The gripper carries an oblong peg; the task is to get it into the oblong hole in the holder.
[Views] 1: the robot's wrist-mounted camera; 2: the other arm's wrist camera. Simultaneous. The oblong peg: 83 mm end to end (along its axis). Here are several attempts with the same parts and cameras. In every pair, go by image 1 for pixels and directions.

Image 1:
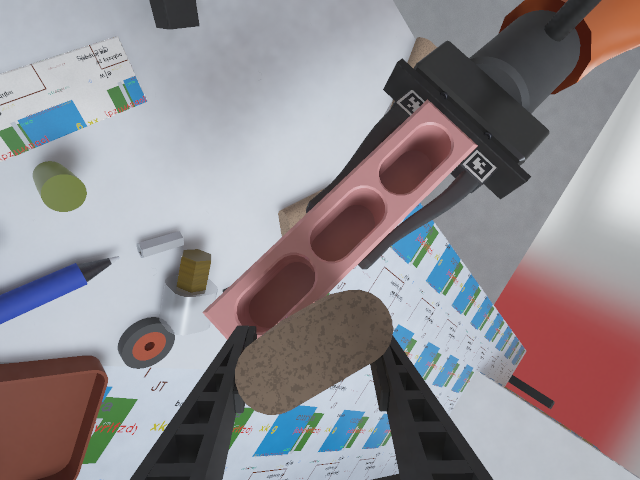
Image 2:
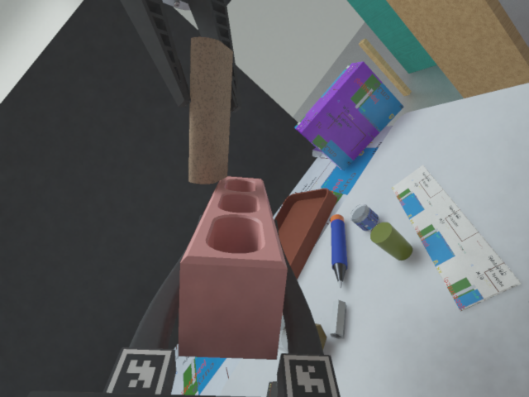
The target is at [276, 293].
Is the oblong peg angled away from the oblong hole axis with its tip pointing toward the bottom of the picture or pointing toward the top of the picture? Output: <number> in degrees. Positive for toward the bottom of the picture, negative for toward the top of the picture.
-0.4
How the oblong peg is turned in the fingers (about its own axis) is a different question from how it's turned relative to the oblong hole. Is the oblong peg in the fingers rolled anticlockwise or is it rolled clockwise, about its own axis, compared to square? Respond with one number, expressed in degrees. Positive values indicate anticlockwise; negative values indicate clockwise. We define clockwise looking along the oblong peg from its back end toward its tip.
+28.8

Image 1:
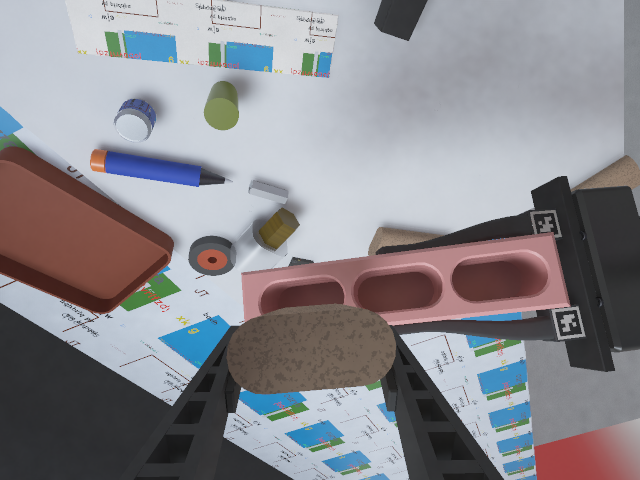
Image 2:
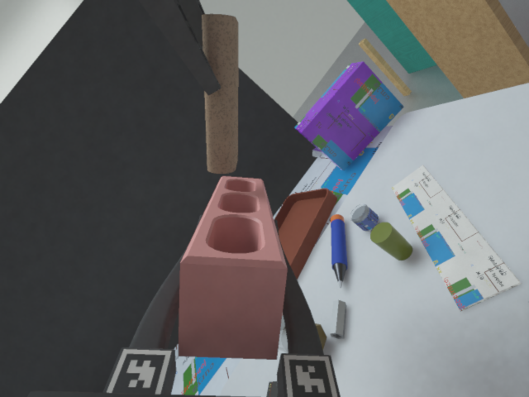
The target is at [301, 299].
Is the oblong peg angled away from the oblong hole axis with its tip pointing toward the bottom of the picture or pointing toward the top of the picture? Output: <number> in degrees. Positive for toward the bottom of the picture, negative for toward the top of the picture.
-2.0
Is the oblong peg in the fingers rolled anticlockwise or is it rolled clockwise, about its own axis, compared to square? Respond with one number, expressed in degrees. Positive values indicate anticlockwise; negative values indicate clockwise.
+4.4

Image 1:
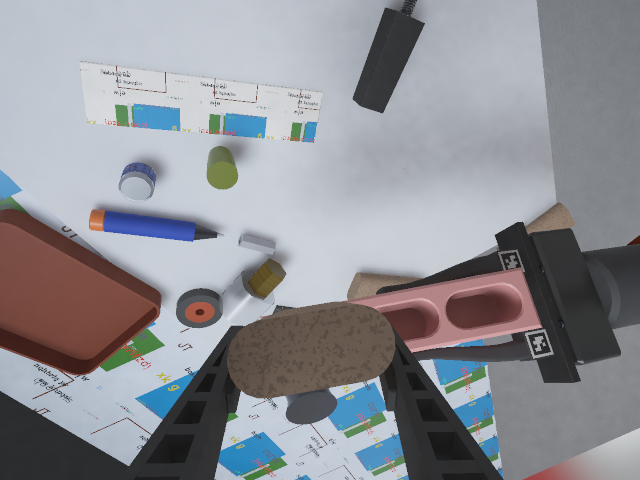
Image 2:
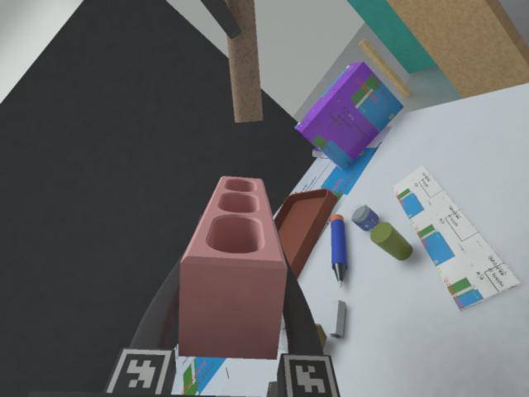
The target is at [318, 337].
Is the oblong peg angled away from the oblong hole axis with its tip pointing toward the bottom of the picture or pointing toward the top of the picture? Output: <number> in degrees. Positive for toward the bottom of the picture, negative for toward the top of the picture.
-8.8
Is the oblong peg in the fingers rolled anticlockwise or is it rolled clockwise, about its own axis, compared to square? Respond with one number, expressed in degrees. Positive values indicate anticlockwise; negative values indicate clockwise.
+9.2

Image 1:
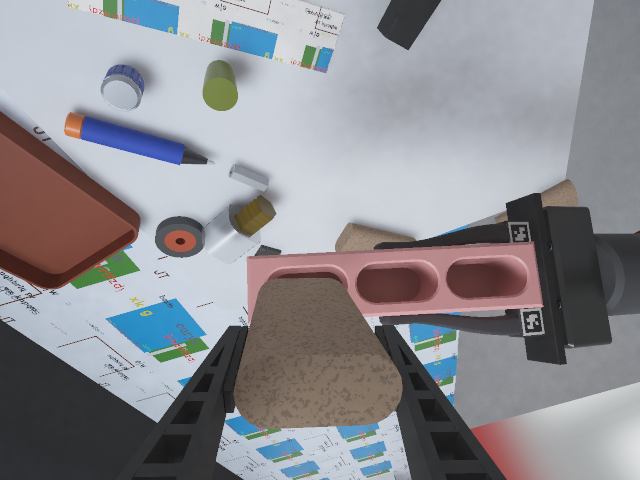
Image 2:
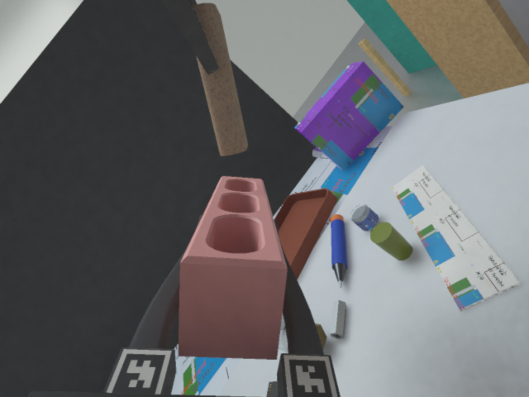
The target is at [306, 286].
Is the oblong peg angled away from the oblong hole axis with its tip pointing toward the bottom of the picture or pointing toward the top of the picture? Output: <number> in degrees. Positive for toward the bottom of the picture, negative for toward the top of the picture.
-16.0
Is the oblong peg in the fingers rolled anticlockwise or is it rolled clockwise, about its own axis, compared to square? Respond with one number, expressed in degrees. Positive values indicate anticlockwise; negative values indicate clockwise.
-0.6
